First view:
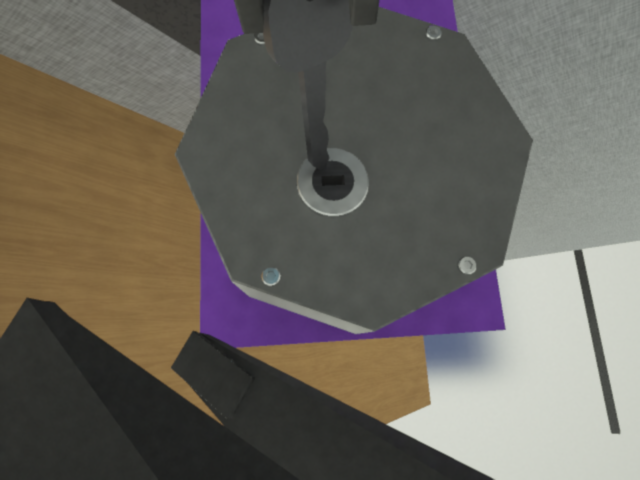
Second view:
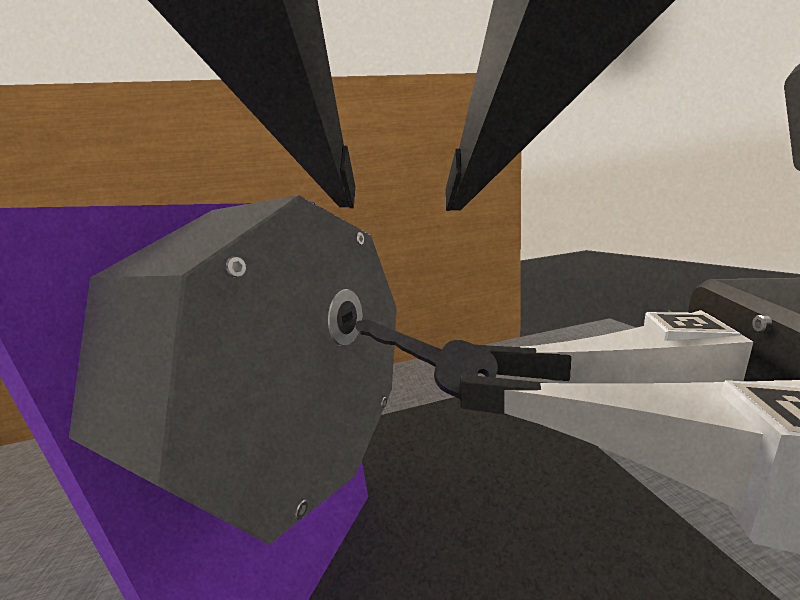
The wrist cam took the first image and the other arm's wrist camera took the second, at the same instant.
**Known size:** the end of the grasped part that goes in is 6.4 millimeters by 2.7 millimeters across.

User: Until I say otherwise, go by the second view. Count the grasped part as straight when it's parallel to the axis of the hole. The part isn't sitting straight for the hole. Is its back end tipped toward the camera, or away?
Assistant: Away
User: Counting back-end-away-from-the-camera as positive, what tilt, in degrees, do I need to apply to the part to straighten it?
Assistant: -13 degrees
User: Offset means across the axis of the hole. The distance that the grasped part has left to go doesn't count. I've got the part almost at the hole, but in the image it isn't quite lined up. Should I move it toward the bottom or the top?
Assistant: top
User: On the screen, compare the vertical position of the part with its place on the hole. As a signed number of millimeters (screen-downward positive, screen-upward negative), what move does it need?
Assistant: -2.5 mm
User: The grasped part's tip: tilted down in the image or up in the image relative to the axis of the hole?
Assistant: Up
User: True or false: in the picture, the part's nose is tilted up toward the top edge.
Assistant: True
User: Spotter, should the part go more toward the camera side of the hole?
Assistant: Yes
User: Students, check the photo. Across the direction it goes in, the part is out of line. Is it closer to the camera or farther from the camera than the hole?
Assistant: Farther
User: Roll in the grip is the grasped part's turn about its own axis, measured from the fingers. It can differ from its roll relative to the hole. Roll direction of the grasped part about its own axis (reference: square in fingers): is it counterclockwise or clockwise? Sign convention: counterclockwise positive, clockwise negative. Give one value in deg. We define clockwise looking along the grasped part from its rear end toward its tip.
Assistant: 30
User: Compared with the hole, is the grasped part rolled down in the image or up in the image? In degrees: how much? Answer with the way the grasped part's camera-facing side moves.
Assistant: Down, 30°
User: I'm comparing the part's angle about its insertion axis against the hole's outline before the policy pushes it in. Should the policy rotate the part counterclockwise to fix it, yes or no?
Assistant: No.
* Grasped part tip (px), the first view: (320, 166)
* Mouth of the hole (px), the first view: (333, 180)
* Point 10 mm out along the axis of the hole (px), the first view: (335, 166)
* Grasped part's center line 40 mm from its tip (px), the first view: (310, 32)
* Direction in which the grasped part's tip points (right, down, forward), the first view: [0.06, 0.56, 0.83]
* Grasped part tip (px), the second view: (356, 324)
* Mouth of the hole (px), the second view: (347, 317)
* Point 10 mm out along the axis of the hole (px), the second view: (370, 318)
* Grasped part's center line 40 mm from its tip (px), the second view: (456, 366)
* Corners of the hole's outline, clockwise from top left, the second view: (341, 316), (351, 310), (353, 318), (342, 324)
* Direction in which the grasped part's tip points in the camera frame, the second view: [-0.91, -0.34, 0.24]
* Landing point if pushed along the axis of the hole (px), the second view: (354, 324)
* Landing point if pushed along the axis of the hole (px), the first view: (320, 167)
